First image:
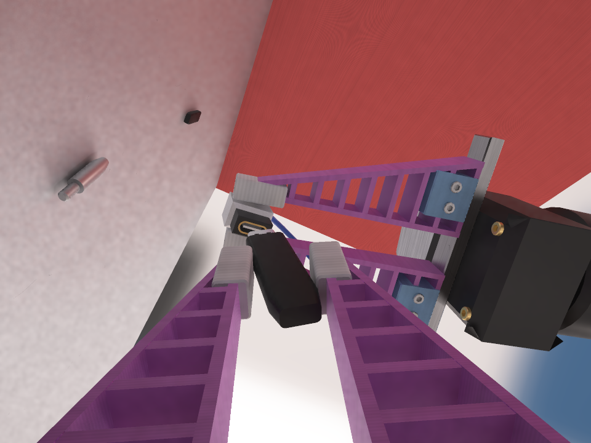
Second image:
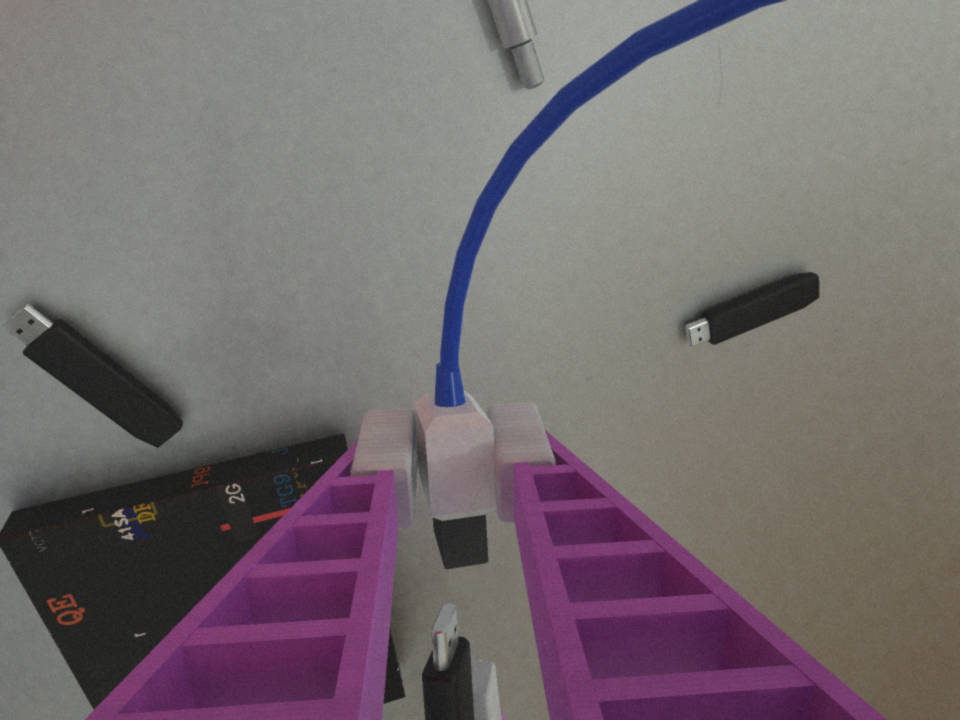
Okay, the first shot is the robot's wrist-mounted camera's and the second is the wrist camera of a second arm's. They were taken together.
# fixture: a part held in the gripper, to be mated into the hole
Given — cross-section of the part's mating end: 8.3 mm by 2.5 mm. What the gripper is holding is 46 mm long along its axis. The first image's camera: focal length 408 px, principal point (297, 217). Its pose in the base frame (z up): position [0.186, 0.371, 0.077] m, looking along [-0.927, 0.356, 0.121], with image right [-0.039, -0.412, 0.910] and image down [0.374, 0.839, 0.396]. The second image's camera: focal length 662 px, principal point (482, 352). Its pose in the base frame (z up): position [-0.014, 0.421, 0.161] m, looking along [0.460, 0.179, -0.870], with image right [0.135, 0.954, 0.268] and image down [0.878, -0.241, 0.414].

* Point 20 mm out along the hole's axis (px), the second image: (467, 658)

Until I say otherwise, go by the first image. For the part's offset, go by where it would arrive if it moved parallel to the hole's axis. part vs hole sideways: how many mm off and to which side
2.0 mm, right
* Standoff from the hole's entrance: 11.9 mm
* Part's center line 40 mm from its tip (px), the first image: (293, 300)
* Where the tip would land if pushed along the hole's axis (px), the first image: (255, 220)
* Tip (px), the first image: (261, 233)

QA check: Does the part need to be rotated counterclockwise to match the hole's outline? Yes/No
No

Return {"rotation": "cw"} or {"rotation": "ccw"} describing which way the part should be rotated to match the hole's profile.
{"rotation": "cw"}
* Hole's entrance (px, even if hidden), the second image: (459, 547)
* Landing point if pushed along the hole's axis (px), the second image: (438, 550)
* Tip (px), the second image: (443, 617)
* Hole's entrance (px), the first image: (252, 229)
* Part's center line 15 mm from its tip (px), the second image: (449, 698)

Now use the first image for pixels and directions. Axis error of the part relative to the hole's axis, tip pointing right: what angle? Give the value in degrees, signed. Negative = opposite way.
-1.3

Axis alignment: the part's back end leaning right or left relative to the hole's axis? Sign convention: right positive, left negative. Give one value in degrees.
1.3
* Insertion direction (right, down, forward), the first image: [-0.23, -0.33, 0.91]

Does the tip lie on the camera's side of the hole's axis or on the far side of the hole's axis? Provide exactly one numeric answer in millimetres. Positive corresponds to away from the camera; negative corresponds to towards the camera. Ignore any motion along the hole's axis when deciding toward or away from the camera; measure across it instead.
-2.7
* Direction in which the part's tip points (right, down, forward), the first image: [-0.26, -0.33, 0.91]
